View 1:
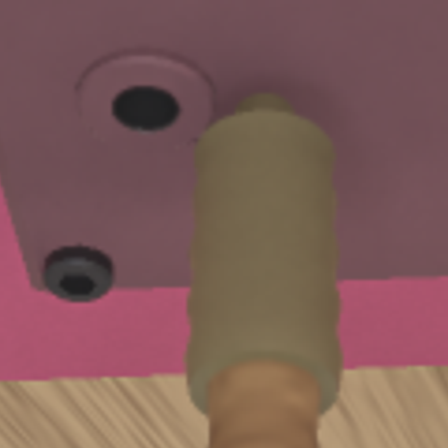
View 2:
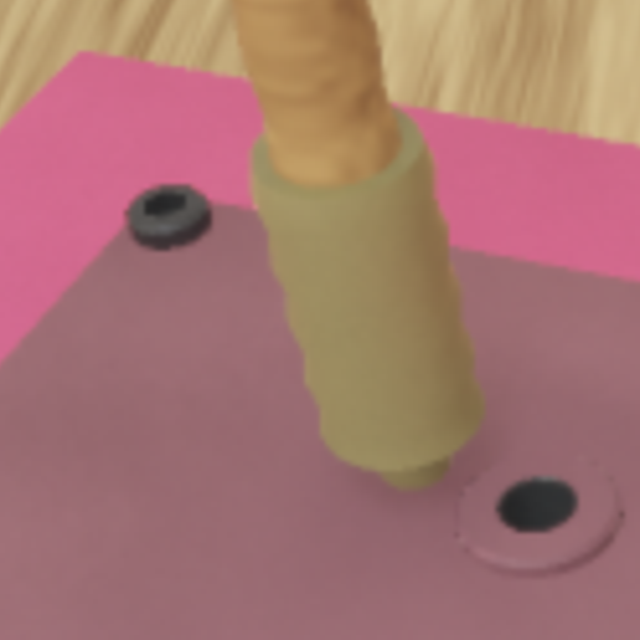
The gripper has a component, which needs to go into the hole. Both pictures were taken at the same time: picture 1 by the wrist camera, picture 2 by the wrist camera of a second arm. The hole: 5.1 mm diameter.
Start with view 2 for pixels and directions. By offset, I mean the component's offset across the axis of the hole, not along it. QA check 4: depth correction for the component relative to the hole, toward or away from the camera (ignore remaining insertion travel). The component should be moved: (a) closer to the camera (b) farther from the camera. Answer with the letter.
a

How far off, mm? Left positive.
7.2 mm

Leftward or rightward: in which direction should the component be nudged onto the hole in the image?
Rightward

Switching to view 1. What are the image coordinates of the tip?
[264, 113]

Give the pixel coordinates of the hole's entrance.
[145, 109]

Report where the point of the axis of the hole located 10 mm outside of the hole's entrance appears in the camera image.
[138, 209]

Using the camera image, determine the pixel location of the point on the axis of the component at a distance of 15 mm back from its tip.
[264, 268]

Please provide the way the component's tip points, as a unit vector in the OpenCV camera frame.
[0.00, -0.72, 0.70]

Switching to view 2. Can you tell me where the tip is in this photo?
[415, 466]

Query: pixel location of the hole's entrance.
[537, 504]

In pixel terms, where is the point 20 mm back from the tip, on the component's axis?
[354, 221]

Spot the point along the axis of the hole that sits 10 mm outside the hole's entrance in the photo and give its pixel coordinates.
[514, 389]

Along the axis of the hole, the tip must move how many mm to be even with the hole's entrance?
0.2 mm

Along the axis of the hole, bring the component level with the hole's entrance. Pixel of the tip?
[416, 468]

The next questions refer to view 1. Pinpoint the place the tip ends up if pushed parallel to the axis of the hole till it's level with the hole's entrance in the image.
[264, 111]
